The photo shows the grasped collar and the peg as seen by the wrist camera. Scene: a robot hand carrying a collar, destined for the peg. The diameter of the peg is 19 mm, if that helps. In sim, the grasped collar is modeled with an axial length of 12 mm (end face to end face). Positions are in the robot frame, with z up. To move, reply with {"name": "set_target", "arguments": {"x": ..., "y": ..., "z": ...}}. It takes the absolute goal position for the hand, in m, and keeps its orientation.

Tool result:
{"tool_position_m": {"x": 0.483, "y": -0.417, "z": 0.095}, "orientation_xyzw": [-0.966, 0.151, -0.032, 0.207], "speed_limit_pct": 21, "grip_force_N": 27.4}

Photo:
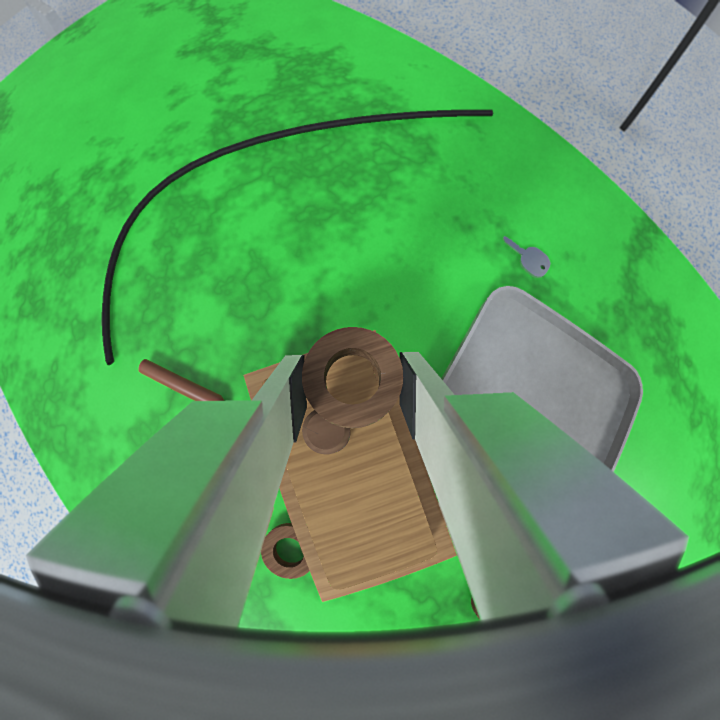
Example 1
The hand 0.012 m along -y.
{"name": "set_target", "arguments": {"x": 0.483, "y": -0.429, "z": 0.095}}
